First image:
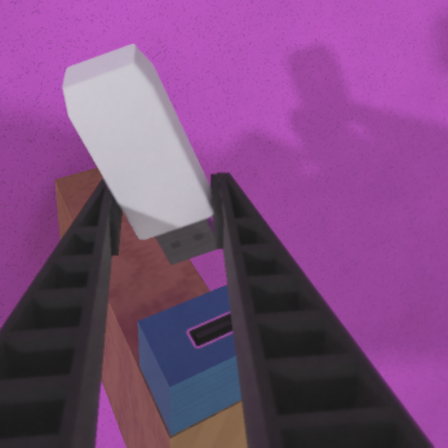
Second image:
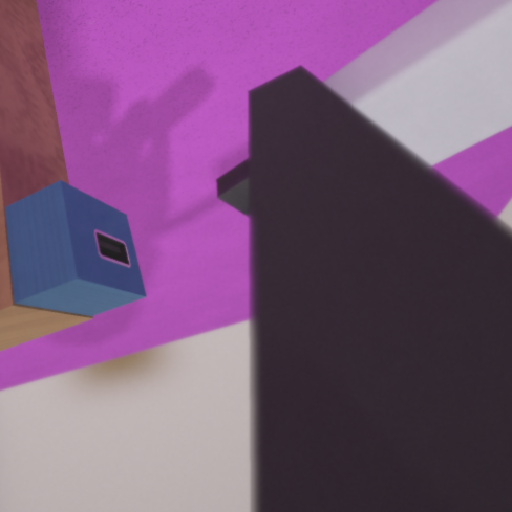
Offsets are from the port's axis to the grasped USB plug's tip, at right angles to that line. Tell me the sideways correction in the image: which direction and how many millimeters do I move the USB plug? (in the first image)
Right, 4.7 mm

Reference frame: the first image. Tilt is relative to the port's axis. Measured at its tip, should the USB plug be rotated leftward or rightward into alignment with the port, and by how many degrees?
Leftward, 19°

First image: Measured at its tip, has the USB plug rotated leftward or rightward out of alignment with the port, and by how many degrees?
Rightward, 19°

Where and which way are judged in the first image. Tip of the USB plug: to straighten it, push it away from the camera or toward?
Toward

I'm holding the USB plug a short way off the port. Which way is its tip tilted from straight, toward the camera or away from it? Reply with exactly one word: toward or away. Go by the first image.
away

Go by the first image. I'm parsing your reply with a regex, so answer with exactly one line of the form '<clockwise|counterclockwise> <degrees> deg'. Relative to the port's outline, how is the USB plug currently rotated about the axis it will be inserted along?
clockwise 23 deg

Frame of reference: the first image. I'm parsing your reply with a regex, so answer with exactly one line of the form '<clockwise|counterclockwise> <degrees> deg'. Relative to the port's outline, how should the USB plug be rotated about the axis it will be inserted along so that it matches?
counterclockwise 23 deg

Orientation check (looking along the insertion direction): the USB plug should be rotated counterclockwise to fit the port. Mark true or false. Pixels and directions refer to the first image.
True

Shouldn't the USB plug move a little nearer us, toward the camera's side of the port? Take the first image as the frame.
No

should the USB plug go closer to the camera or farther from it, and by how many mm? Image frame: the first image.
farther from the camera, 6.8 mm

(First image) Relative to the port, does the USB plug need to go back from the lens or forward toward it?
Back from the lens, 6.8 mm.
